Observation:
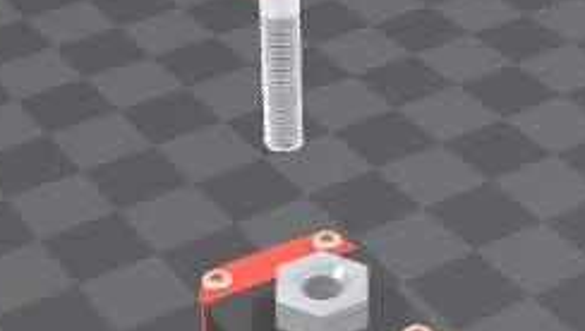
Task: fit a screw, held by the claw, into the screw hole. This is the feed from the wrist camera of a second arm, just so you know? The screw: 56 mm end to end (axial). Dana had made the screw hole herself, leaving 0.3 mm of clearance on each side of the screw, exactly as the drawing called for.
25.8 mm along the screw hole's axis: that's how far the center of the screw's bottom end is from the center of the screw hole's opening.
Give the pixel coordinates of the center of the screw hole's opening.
(322, 281)
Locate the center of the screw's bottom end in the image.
(284, 143)
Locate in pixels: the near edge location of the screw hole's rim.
(322, 294)
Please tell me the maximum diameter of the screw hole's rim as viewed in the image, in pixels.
41 px
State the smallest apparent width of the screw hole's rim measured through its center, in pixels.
25 px
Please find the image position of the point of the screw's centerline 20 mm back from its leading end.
(281, 53)
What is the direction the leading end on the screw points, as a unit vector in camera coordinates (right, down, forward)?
[0.00, 0.85, 0.52]
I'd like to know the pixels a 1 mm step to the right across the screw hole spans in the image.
4.8
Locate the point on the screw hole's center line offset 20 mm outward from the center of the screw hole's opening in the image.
(319, 203)
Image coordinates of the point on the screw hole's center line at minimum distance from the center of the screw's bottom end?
(319, 179)
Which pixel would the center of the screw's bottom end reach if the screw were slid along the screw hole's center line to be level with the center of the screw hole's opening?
(288, 243)
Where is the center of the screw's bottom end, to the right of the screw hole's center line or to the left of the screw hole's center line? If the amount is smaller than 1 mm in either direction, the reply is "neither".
Left
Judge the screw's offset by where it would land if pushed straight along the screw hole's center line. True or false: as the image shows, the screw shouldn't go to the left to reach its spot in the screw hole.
True
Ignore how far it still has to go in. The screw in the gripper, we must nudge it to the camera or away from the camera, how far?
To the camera, 13 mm.
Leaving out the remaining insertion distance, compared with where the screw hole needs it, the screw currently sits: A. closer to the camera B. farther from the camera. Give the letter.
B
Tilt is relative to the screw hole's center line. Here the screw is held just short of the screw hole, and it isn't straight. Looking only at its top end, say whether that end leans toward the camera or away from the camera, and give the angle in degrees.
Away from the camera, 6°
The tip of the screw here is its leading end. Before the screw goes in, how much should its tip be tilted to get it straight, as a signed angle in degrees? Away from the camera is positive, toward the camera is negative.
+6°
